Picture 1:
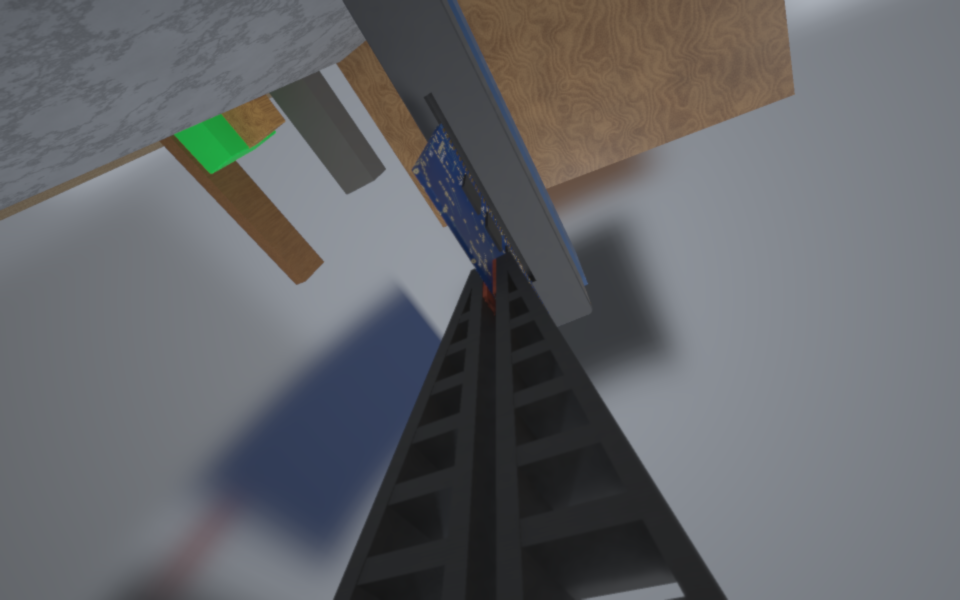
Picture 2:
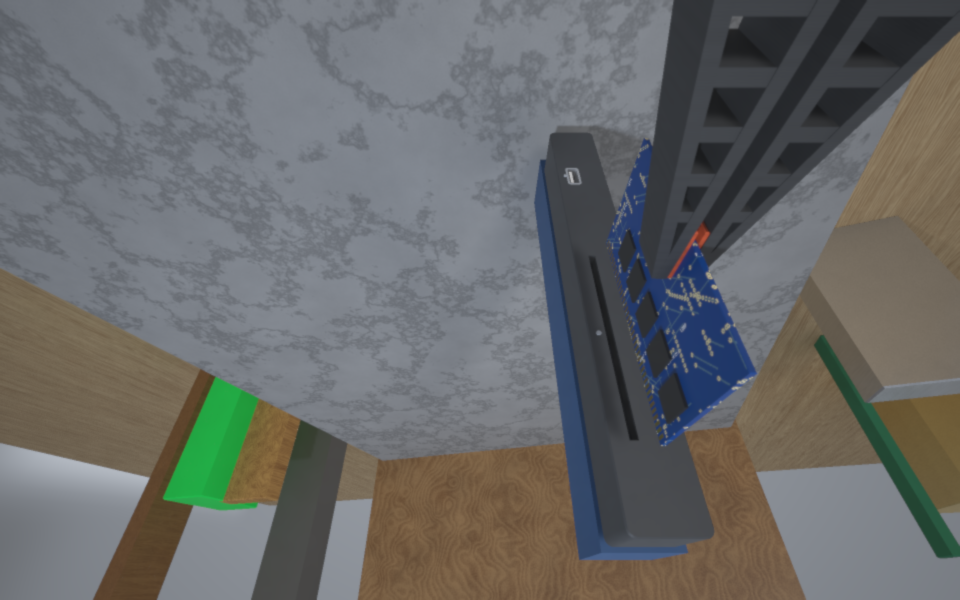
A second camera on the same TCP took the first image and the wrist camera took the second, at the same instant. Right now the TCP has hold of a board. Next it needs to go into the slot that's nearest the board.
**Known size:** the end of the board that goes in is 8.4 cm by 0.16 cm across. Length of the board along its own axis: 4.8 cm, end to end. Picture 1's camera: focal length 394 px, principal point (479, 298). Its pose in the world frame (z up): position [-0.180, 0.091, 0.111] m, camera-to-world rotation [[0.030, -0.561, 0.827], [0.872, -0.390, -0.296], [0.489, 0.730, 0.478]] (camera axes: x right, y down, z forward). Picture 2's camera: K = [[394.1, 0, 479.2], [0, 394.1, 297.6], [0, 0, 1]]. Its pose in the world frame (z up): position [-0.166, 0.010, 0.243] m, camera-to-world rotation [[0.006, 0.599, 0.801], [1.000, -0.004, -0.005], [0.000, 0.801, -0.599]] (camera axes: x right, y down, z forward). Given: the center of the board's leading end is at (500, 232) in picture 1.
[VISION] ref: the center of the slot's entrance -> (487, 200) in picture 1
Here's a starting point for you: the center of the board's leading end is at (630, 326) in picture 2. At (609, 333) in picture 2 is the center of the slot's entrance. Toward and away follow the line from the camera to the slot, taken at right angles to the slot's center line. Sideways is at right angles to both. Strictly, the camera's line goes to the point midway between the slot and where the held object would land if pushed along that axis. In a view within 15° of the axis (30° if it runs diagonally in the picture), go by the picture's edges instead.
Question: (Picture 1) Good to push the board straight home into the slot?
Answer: Not yet. Move the board 5.0 mm to the left and 5.9 mm nearer to the camera. Then push it straight in.
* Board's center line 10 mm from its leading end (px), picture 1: (501, 244)
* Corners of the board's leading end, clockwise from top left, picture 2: (606, 246), (610, 246), (663, 439), (658, 439)
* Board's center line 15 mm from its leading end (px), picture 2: (644, 302)
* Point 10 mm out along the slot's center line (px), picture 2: (616, 319)
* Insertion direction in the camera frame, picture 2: [0.00, 0.60, 0.80]
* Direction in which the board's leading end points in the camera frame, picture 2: [0.00, 0.60, 0.80]
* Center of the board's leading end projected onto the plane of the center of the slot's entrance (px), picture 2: (617, 349)
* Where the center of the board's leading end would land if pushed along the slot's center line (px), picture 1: (499, 214)
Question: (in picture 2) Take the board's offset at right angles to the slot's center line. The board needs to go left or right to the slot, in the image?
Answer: Left
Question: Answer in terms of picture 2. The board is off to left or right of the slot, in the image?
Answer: Right
